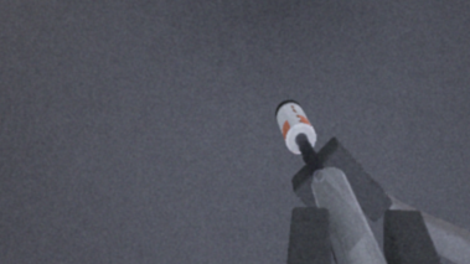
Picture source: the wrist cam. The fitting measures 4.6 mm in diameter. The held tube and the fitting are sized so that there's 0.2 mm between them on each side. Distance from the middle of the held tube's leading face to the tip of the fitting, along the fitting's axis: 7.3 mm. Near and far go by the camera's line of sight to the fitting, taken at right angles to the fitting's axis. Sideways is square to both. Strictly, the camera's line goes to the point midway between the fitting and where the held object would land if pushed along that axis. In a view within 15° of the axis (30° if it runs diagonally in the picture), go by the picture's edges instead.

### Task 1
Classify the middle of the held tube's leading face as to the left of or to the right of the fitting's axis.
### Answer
right
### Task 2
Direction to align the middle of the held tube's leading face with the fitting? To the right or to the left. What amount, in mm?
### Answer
left, 1.4 mm
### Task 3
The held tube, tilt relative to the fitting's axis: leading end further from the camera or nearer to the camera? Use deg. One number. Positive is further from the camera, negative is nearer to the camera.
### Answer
-1
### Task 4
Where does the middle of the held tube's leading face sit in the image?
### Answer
(329, 184)
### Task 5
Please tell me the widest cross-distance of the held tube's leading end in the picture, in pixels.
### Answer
36 px
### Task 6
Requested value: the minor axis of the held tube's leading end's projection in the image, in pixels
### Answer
33 px
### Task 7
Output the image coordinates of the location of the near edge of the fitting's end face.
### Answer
(316, 170)
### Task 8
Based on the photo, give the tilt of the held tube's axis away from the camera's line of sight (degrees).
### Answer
32°
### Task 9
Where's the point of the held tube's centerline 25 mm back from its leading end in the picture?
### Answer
(355, 250)
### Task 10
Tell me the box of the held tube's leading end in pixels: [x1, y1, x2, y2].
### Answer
[311, 166, 346, 201]
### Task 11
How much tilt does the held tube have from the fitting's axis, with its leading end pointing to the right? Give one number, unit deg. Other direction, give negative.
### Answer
+3
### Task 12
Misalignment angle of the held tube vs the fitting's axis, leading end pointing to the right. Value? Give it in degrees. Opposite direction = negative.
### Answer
+3
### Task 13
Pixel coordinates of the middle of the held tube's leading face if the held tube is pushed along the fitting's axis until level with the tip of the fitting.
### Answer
(322, 171)
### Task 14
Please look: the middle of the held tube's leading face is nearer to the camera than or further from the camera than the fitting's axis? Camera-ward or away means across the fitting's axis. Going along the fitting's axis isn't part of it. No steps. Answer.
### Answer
nearer
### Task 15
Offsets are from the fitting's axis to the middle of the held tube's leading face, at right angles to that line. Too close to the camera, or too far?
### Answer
Too close.
